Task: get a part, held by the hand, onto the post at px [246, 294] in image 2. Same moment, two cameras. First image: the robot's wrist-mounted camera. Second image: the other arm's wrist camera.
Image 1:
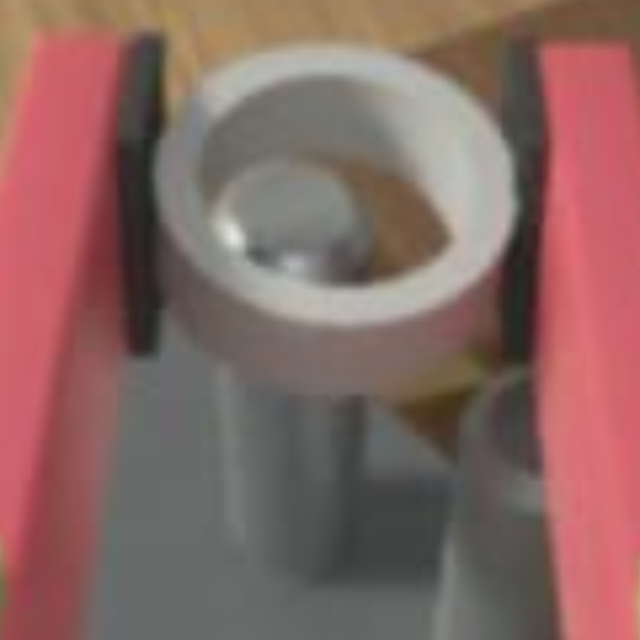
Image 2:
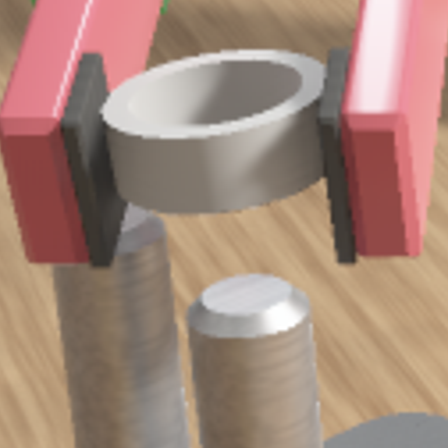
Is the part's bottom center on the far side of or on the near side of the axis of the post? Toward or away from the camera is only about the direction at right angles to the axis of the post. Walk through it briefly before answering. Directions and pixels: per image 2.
Image 2: bottom at (229, 168), post at (246, 294)
Image 1: bottom at (326, 255), post at (292, 209)
Let g be the gap along the axis, d the offset away from image 2's camera, and s the offset to the right in image 2
s ≈ -0.5 mm
In image 2 it looks 15.1 mm out along the axis: 0.9 g + 0.44 d = 15.1
In image 1 it looks -3.6 mm out along the axis: 0.61 g - 0.78 d - 0.13 s = -3.6
Solving: g = 10.5 mm, d = 12.9 mm
So: far side
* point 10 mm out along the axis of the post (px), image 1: (291, 135)
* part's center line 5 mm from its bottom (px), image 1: (331, 216)
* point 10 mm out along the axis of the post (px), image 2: (238, 216)
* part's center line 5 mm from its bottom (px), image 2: (223, 129)
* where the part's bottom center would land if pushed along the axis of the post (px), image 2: (238, 247)
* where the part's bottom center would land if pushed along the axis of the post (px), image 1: (325, 330)
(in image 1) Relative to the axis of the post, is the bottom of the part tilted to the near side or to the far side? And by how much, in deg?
0 degrees
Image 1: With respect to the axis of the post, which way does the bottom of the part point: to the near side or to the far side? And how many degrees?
0 degrees
